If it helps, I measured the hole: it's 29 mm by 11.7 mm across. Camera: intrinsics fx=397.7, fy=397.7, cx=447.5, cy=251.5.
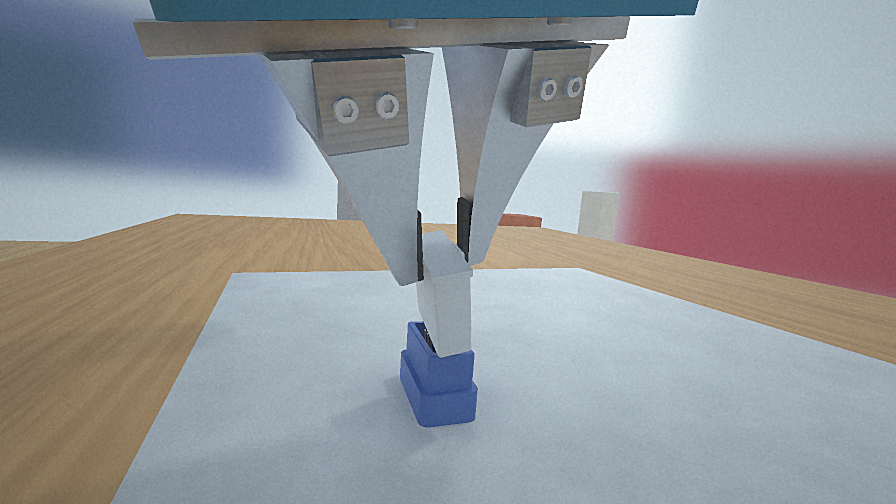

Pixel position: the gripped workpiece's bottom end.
[443, 327]
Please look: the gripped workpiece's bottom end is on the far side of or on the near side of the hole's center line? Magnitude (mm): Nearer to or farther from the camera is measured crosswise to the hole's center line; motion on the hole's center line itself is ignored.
near side, 9.3 mm
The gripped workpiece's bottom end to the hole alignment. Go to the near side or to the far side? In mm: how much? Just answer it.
far side, 9.3 mm
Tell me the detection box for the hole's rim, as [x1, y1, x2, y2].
[413, 321, 467, 353]
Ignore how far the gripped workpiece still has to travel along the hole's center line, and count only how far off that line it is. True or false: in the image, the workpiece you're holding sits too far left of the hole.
False
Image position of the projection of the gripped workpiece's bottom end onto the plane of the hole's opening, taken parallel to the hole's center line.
[441, 346]
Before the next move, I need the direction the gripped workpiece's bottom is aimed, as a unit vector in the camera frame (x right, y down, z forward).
[0.04, 0.89, 0.45]
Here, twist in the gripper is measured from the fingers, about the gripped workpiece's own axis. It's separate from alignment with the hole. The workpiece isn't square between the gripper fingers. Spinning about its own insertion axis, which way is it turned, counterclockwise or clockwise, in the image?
clockwise
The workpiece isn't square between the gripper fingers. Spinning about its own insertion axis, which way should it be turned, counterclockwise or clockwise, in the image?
counterclockwise
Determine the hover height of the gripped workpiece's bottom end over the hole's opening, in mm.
6.5 mm
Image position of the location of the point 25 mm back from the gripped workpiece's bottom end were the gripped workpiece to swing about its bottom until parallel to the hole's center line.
[448, 254]
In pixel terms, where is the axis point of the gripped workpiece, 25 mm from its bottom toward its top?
[439, 262]
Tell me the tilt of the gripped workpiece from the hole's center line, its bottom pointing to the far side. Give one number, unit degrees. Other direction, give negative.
18
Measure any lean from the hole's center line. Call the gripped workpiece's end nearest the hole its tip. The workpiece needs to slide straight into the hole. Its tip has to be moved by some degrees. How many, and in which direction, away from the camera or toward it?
18 degrees, toward the camera.
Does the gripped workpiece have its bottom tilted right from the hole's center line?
yes
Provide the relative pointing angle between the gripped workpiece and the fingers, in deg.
5°
